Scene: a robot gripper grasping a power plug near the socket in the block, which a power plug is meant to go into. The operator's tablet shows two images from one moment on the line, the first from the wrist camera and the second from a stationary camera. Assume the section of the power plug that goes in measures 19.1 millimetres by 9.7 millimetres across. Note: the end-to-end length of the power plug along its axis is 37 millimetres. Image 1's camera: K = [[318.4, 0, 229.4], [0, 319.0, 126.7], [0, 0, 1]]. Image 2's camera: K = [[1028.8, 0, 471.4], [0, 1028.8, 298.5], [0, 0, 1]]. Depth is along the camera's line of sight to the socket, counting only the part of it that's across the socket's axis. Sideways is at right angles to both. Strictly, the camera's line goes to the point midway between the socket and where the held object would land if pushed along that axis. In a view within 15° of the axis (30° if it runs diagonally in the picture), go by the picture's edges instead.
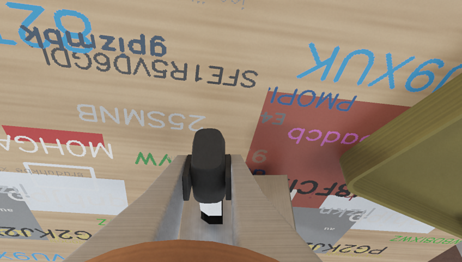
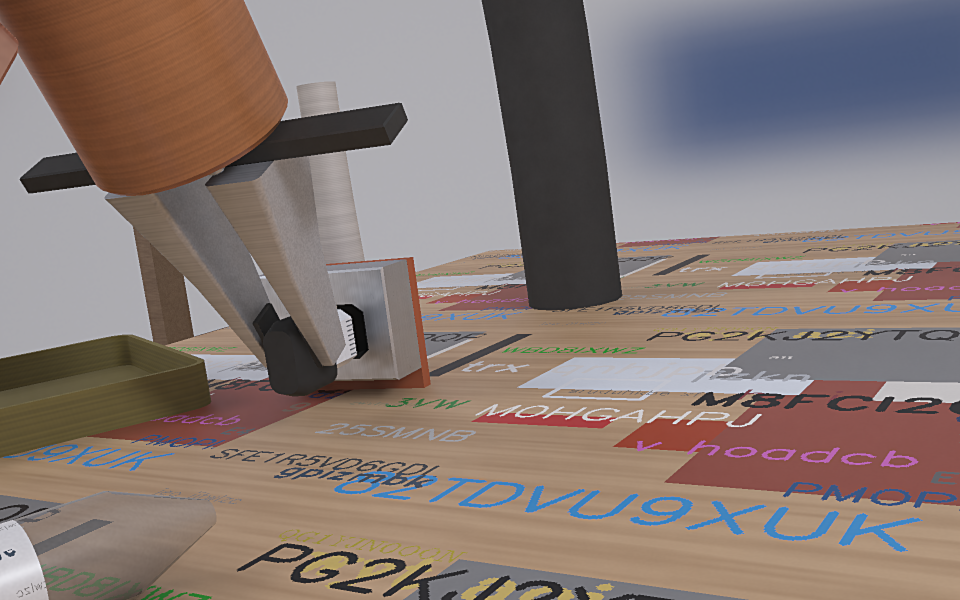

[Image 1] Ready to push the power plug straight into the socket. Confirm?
Yes. It's lined up and straight, so push it straight in.
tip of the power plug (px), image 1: (211,197)
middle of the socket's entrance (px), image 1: (212,205)
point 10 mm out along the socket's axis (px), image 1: (211,194)
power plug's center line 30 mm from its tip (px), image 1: (208,158)
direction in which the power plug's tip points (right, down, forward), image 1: [0.00, 0.68, 0.73]
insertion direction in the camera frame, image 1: [0.00, 0.68, 0.73]
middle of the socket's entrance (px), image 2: (353,331)
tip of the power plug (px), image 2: (342,336)
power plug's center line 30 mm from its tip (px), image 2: (293,357)
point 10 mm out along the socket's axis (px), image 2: (338,337)
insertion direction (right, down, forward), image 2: [0.41, -0.19, 0.89]
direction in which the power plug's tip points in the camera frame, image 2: [0.41, -0.19, 0.89]
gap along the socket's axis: 7.5 mm
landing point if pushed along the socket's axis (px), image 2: (353,331)
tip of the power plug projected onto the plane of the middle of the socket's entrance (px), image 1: (212,205)
